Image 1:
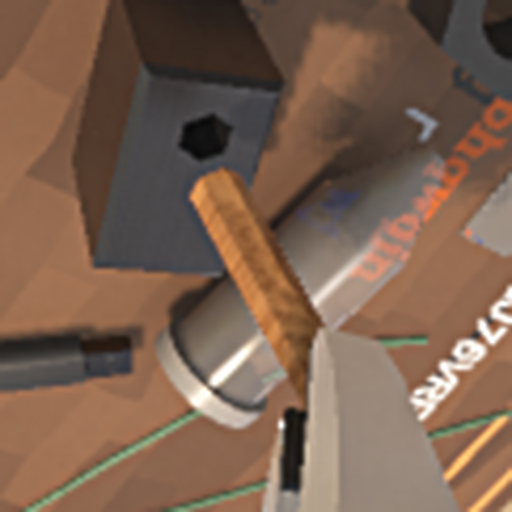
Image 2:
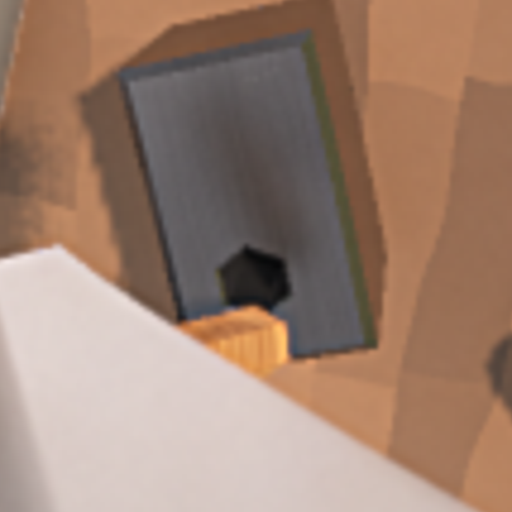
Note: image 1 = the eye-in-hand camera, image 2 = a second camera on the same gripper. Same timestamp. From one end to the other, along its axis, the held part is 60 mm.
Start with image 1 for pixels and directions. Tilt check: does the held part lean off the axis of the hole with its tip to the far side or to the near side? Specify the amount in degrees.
near side, 24.3°

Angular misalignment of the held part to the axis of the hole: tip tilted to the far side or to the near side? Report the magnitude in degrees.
near side, 24.3°

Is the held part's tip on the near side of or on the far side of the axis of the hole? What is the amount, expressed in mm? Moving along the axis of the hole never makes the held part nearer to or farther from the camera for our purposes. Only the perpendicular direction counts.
near side, 3 mm

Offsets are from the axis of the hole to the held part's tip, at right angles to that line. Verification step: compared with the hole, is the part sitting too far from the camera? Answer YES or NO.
NO

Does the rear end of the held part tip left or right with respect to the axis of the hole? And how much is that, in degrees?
right, 6.6°

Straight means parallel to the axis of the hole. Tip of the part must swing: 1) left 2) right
2
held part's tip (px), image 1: (214, 185)
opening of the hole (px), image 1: (206, 139)
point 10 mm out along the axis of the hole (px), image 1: (217, 169)
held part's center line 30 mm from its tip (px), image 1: (297, 334)
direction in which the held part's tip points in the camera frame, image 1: [-0.46, -0.77, 0.45]
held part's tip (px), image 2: (258, 343)
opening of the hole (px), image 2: (254, 283)
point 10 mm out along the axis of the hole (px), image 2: (244, 310)
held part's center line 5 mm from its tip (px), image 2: (238, 349)
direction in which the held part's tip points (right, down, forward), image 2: [0.63, -0.02, 0.78]
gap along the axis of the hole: 18 mm
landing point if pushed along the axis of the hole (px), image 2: (275, 291)
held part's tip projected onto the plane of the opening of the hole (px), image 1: (194, 130)

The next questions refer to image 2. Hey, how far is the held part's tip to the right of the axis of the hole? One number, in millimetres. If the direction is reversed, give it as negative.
3

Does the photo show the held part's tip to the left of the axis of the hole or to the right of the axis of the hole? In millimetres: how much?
right, 3 mm
